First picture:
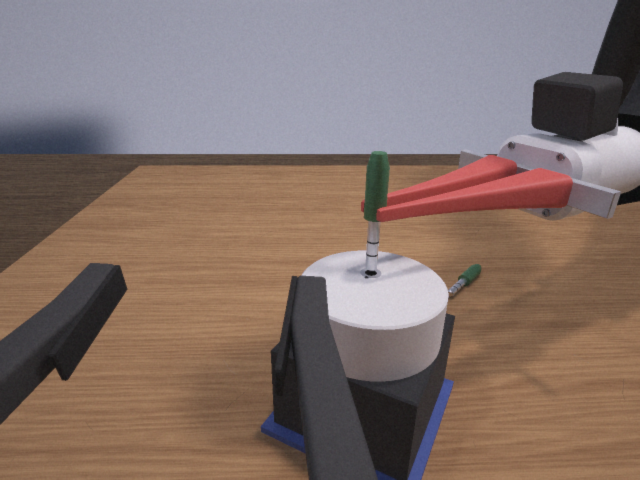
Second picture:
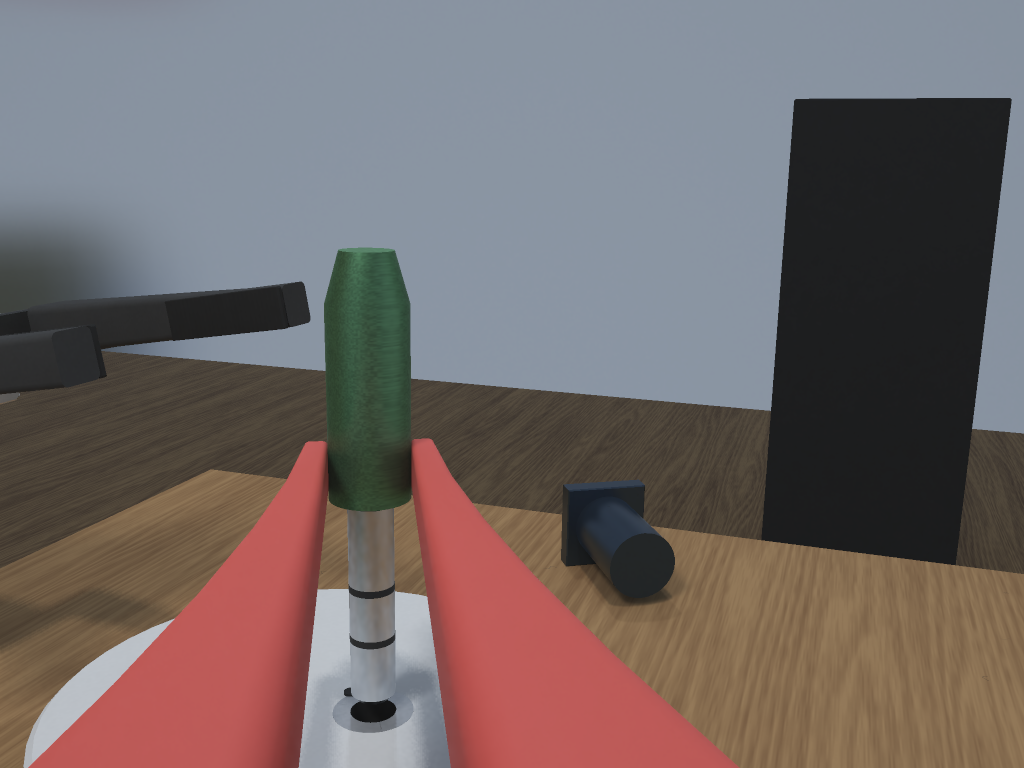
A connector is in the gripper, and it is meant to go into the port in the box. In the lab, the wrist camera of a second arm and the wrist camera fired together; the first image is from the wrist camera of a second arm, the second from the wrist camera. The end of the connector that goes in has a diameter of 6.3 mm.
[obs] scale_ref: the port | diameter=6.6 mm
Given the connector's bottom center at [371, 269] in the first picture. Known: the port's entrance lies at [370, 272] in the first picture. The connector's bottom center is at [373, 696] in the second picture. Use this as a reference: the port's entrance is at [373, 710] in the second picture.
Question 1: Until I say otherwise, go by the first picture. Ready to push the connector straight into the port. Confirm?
Yes. It's lined up and straight, so push it straight in.
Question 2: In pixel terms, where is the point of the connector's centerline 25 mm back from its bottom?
[374, 226]
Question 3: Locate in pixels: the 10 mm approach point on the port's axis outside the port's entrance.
[371, 256]
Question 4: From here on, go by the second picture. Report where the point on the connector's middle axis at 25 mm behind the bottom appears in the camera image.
[371, 531]
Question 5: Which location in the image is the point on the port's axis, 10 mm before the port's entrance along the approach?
[372, 646]
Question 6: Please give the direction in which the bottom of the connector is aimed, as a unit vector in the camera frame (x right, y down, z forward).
[-0.02, 0.98, 0.22]
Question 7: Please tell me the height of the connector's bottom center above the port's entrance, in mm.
2.2
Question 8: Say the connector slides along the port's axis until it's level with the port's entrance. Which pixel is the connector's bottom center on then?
[373, 710]
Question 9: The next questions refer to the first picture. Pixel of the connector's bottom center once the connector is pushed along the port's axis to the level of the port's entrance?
[370, 272]
